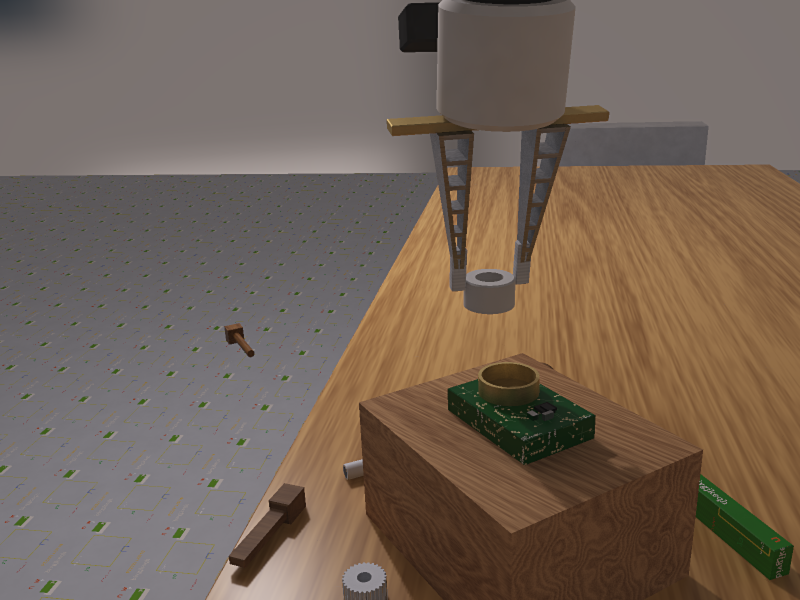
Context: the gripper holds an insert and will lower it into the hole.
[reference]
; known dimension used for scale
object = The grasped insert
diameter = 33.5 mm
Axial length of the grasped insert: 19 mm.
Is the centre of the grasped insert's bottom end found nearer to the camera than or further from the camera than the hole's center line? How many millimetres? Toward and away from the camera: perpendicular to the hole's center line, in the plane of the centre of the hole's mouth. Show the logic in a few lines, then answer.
Lower end at [489, 304], hole at [508, 374]
Gap along the axis ≈ 39.5 mm
Pushed straight in, it lands at [488, 359]
Its miss has a component of 15.6 px further from the camera
Scale that way ≈ 0.66 px/mm
Offset = 15.6 / 0.66 = 23.6 mm
Answer: 23.6 mm further

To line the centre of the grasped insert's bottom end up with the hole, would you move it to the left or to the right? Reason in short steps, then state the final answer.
Lower end at [489, 304], hole at [508, 374]
Gap along the axis ≈ 39.5 mm
Pushed straight in, it lands at [488, 359]
Its miss has a component of 19.9 px to the left
Scale that way ≈ 1.53 px/mm
Offset = 19.9 / 1.53 = 13.0 mm
Answer: Right
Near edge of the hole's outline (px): [509, 387]
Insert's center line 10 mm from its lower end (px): [489, 290]
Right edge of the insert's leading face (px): [514, 304]
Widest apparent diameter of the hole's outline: 54 px
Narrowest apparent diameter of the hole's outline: 24 px
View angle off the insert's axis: 68 degrees
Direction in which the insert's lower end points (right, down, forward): [0.03, 0.93, 0.38]
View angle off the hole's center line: 64 degrees
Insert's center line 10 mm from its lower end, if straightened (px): [489, 289]
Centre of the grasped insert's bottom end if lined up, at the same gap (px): [509, 317]
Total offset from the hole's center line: 27.1 mm
